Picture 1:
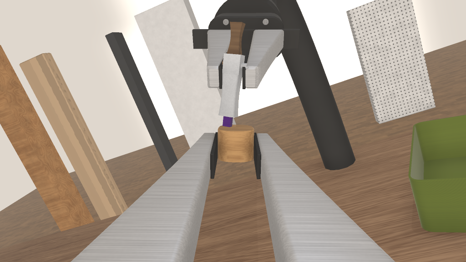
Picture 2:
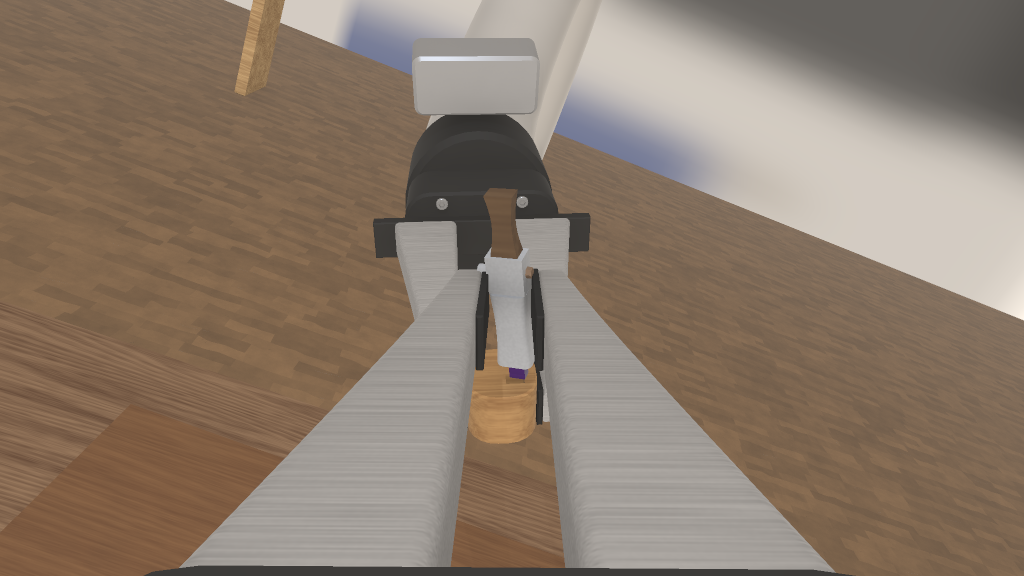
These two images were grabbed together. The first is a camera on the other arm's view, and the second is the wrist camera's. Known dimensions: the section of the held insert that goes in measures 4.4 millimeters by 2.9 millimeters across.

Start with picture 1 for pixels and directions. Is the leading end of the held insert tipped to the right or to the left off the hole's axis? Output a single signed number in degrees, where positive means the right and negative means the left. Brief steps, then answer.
Leading end at [227, 126]
50 mm back along its center line: [236, 30]
If it were straight, that would be at [227, 30]
The difference has a component of 9.2 px to the right
At about 1.95 px/mm, that's 9.2 / 1.95 = 4.7 mm
Its rear end leans asin(4.7 / 50) = 5° that way, so its leading end points to the left
Answer: -5
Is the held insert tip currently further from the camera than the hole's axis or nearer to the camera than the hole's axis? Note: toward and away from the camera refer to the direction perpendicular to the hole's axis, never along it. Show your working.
Picture 1: leading end at [227, 126], hole at [229, 126]
Picture 2: leading end at [519, 375], hole at [515, 379]
Let g be the gap along the axis, d the offset away from picture 1's camera, and s the offset to the right in picture 1
s ≈ -1.2 mm
In picture 1 it looks 0.2 mm out along the axis: 0.99 g + 0.17 d = 0.2
In picture 2 it looks 1.1 mm out along the axis: 0.77 g - 0.63 d - 0.07 s = 1.1
Solving: g = 0.4 mm, d = -1.1 mm
Answer: nearer
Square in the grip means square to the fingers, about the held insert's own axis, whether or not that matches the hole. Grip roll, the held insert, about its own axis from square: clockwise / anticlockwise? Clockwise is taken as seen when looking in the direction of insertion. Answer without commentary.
clockwise
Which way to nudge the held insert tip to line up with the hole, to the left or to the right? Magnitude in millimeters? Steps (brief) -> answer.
Leading end at [227, 126], hole at [229, 126]
Gap along the axis ≈ 0.4 mm
Pushed straight in, it lands at [227, 126]
Its miss has a component of 2.3 px to the left
Scale that way ≈ 1.84 px/mm
Offset = 2.3 / 1.84 = 1.2 mm
Answer: 1.2 mm right
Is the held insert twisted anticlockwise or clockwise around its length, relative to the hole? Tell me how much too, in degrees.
23° clockwise
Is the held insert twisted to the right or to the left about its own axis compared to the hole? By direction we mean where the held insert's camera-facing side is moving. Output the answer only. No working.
left
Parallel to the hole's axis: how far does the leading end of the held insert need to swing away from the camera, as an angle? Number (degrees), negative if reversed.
0
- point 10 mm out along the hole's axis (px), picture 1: [229, 108]
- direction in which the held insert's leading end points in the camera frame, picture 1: [-0.10, 0.98, 0.18]
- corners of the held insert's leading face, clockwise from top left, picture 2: [513, 370], [528, 372], [525, 379], [509, 377]
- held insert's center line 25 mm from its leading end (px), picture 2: [511, 298]
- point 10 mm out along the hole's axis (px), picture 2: [515, 349]
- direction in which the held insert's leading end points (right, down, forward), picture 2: [0.08, 0.84, 0.53]
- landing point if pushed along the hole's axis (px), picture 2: [519, 376]
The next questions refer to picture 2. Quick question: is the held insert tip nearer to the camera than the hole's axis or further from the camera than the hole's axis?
further
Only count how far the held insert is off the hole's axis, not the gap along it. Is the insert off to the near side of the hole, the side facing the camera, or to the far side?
far
